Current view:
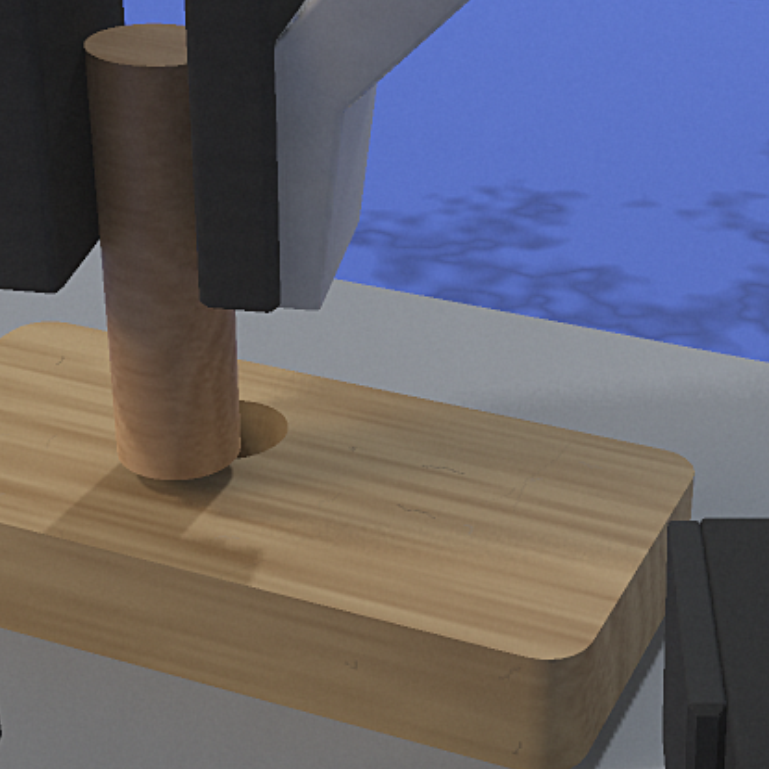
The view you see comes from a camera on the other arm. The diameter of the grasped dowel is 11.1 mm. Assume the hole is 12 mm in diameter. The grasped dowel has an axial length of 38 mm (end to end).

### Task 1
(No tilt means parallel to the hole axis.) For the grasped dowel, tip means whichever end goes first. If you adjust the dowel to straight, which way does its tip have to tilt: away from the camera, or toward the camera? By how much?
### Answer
Toward the camera, 2 degrees
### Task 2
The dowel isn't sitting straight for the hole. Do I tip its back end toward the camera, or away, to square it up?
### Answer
Away
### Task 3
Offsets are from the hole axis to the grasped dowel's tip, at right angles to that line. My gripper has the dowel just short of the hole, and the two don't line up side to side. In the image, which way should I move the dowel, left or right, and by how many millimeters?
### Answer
Right, 4.4 mm
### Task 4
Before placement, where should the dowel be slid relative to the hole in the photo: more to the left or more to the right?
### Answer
It should be slid more to the right.
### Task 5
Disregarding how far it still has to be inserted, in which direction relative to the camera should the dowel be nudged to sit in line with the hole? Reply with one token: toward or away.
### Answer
away
